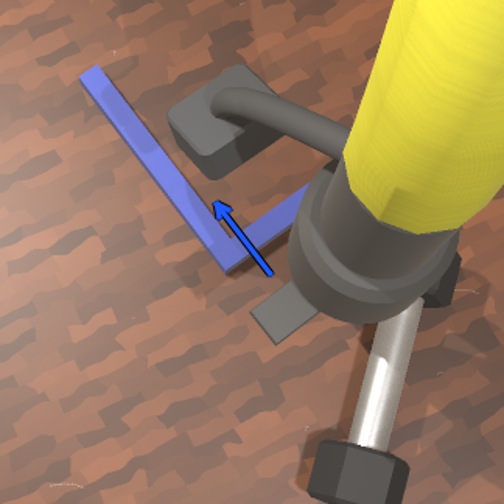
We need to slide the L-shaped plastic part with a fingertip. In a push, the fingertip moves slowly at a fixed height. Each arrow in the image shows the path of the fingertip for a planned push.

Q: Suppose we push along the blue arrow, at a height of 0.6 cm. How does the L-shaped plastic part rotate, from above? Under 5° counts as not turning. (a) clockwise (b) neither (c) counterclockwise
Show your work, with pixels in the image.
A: The push goes from (270, 273) to (216, 203).
In the image, it goes mostly up.
The center of mass is at (199, 183).
The push's line passes through the center of mass.
Pushing up, through the center of mass, slides it with almost no turn.
Answer: b
